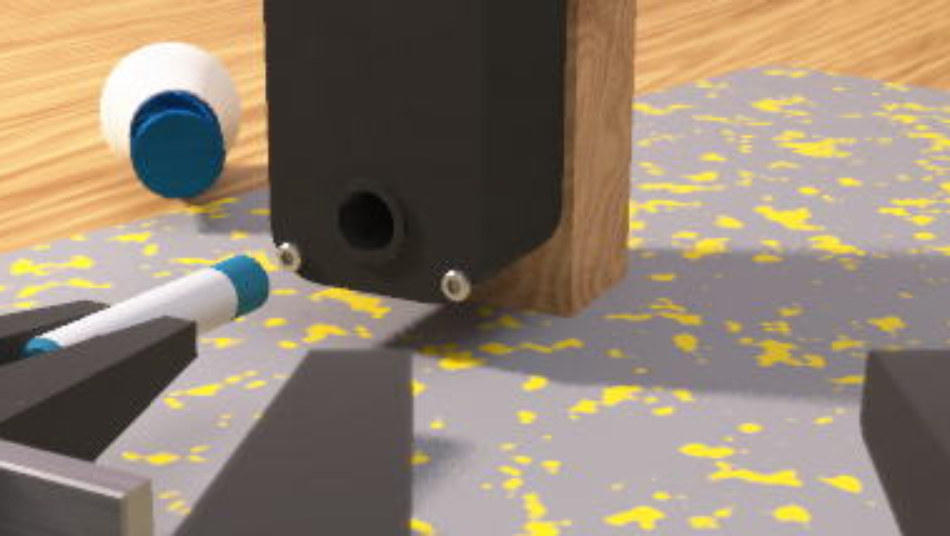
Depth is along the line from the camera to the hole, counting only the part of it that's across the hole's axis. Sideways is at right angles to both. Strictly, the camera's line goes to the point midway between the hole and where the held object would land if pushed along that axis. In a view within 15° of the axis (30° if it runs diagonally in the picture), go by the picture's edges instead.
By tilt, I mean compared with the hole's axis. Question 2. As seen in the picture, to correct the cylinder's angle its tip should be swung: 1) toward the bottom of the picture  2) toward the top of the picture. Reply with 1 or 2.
2
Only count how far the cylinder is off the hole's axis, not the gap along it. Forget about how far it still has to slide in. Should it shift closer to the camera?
Yes
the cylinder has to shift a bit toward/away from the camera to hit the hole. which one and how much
toward, 3.2 mm
